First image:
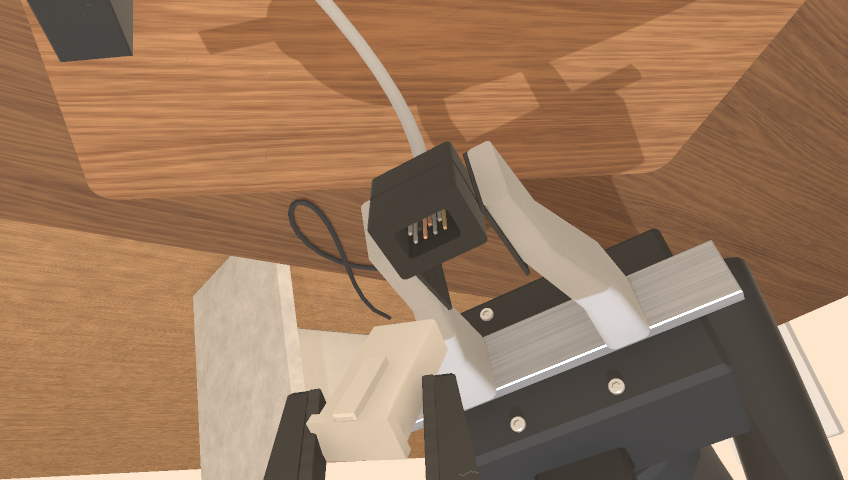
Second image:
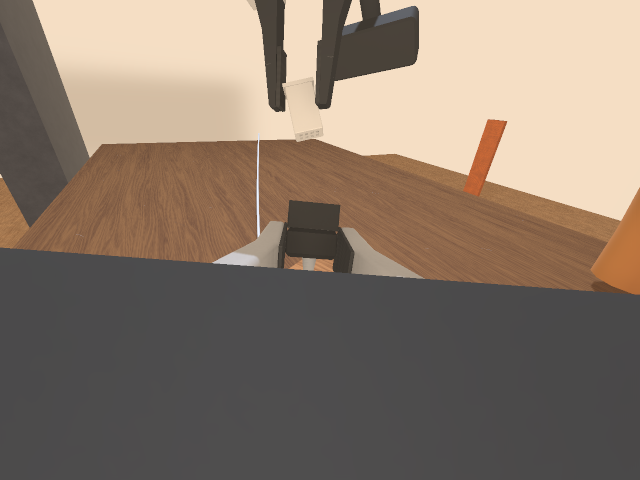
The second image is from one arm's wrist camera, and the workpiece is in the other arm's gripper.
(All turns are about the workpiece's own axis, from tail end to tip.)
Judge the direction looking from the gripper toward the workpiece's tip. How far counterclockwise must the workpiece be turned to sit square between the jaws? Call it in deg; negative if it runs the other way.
-12
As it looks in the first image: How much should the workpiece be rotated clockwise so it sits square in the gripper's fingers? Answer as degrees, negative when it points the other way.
12
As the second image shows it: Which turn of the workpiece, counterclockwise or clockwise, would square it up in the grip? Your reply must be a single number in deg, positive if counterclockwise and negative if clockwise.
12
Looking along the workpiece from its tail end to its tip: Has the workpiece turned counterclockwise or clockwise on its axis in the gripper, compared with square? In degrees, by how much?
Counterclockwise, 12°
